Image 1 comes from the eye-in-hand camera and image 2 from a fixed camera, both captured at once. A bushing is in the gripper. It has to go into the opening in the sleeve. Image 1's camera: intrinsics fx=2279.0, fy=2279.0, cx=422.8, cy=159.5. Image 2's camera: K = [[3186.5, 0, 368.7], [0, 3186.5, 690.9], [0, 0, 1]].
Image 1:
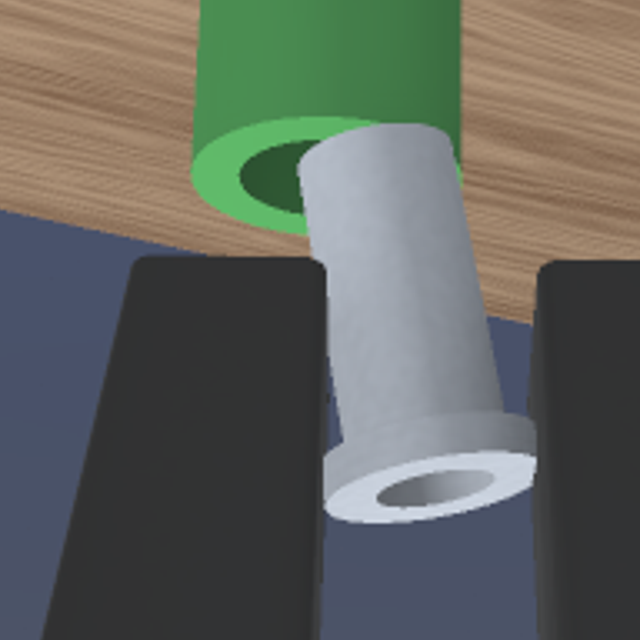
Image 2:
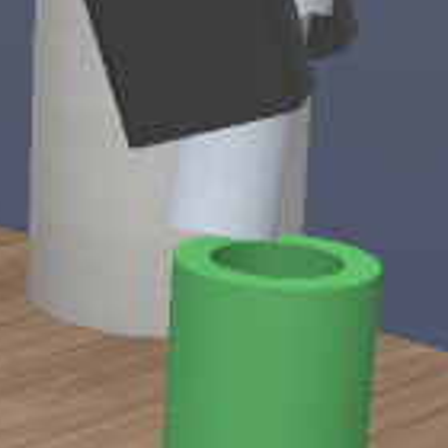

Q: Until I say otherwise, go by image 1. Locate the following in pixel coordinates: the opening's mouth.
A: (326, 179)
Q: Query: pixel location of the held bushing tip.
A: (374, 157)
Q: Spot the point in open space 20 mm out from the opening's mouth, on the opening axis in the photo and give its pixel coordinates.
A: (317, 541)
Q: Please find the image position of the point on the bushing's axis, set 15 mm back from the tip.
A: (425, 433)
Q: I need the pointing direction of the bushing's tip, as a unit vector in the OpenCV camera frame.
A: [-0.17, -0.90, 0.39]
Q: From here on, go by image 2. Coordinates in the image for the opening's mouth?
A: (277, 259)
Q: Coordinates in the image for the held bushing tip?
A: (221, 231)
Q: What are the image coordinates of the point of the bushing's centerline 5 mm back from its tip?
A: (231, 159)
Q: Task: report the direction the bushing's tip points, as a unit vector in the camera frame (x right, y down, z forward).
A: [-0.15, 0.96, 0.22]
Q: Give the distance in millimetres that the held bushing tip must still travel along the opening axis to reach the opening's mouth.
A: 0.9 mm
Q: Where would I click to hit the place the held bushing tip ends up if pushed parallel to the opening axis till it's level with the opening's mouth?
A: (220, 243)
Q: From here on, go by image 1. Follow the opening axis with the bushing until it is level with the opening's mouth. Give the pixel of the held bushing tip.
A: (375, 142)
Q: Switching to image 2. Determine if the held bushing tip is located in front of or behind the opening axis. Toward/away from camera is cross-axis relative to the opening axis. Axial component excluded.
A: behind
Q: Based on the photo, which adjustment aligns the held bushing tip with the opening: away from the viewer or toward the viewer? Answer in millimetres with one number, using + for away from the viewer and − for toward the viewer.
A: -3.3
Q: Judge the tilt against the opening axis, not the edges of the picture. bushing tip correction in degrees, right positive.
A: 4
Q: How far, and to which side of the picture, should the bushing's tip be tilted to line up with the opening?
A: 4° to the right
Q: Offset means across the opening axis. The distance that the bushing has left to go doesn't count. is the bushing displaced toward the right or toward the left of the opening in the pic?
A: toward the left
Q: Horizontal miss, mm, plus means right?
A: -4.0 mm
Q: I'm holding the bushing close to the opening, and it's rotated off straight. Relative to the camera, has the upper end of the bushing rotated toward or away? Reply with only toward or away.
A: away
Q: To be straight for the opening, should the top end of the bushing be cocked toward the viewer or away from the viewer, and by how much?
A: Toward the viewer, 10°
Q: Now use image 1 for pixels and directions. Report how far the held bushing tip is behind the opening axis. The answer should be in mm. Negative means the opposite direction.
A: -4.6
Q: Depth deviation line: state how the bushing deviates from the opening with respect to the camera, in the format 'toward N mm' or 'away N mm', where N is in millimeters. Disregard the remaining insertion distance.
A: toward 4.6 mm
